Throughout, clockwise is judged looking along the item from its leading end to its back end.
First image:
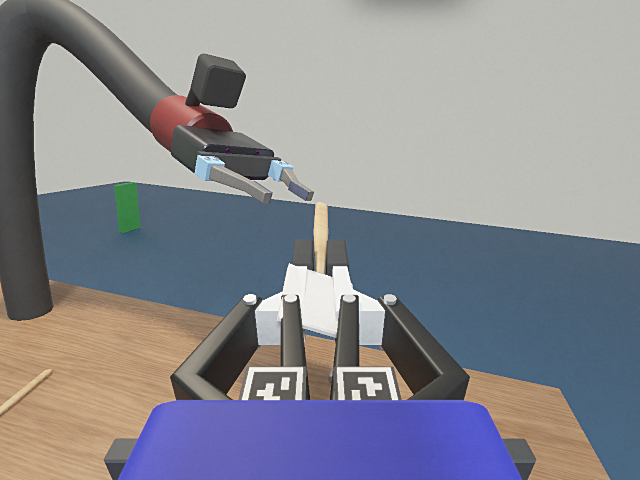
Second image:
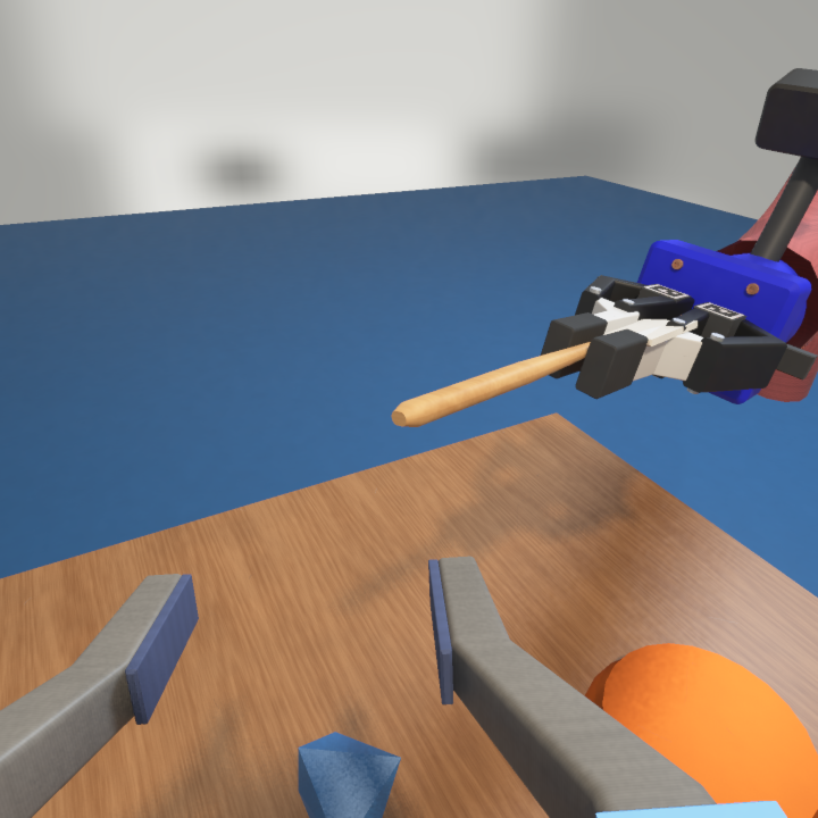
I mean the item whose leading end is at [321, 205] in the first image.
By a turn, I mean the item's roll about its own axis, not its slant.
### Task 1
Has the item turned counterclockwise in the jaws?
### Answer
Yes
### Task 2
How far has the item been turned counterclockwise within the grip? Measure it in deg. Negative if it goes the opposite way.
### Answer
19
